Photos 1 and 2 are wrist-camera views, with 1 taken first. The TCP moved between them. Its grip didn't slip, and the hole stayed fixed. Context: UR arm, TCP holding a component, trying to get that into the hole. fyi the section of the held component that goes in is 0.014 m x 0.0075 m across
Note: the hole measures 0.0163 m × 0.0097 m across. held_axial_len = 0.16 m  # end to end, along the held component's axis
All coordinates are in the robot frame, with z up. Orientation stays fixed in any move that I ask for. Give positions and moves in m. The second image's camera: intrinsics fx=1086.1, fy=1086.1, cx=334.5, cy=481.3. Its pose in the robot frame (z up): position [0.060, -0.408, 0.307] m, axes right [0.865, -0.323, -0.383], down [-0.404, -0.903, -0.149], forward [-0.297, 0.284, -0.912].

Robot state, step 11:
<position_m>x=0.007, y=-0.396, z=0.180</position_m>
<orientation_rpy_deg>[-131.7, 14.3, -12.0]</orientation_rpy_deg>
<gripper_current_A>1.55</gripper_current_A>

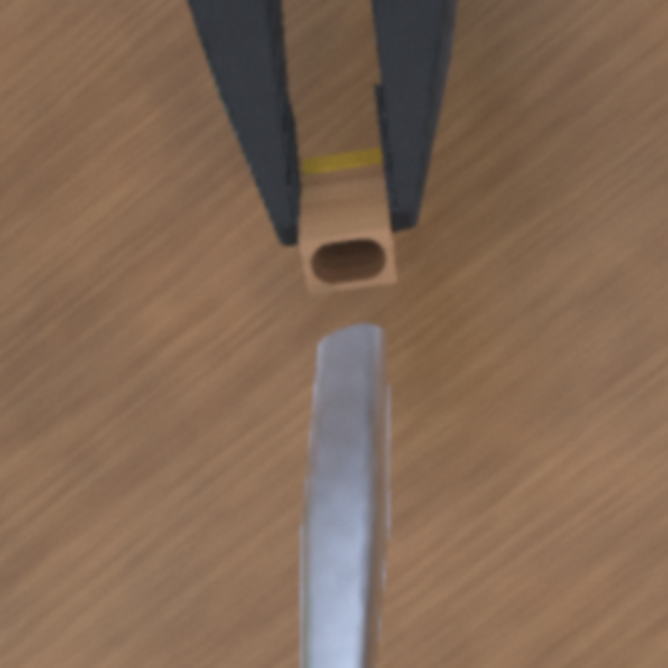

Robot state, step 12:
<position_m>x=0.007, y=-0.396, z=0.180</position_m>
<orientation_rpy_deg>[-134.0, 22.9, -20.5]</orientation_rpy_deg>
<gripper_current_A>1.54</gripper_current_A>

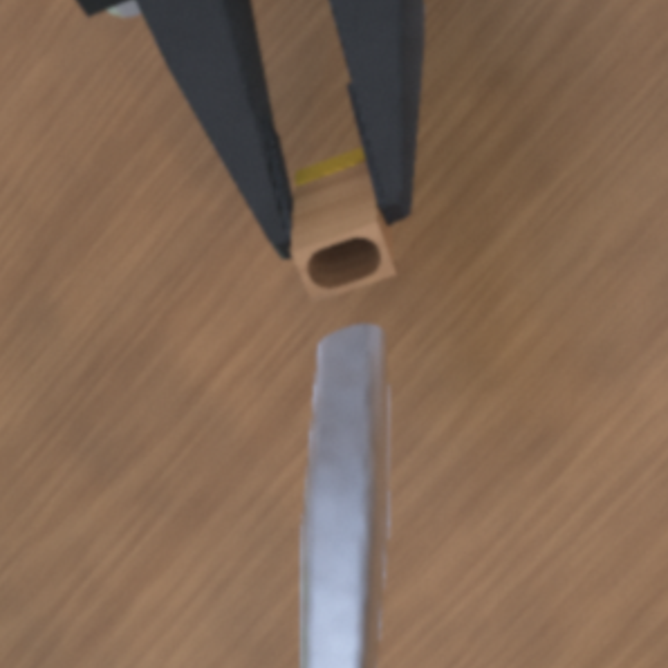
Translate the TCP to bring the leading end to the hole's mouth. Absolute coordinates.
x=0.008, y=-0.375, z=0.168
